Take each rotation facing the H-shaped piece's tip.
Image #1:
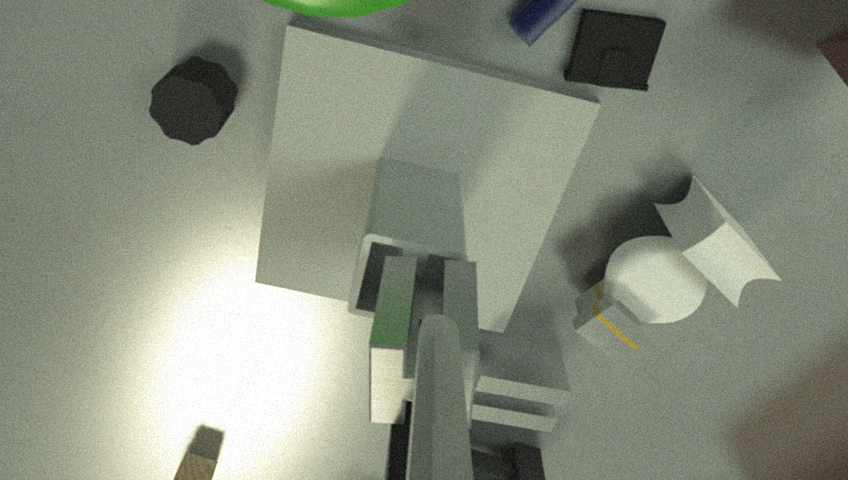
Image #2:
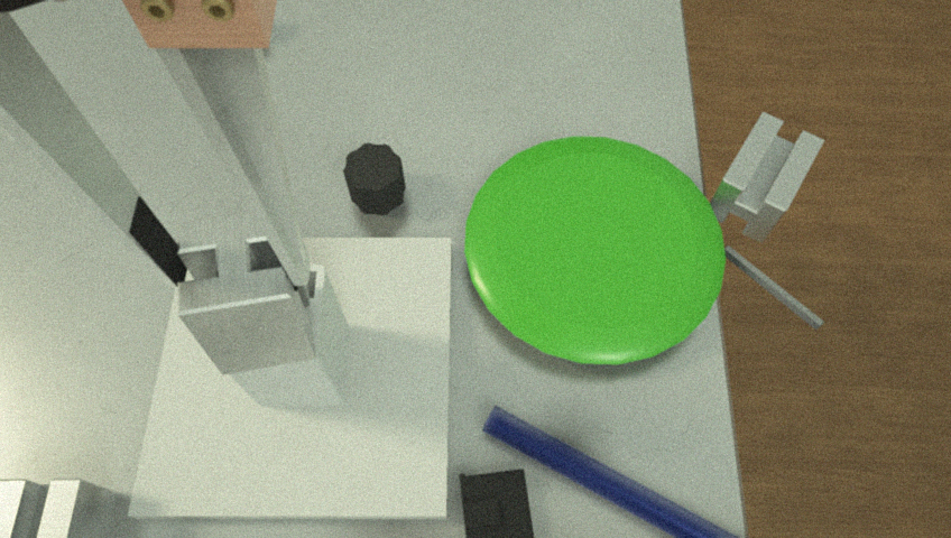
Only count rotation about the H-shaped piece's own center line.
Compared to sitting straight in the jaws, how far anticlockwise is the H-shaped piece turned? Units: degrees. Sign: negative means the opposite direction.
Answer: -12
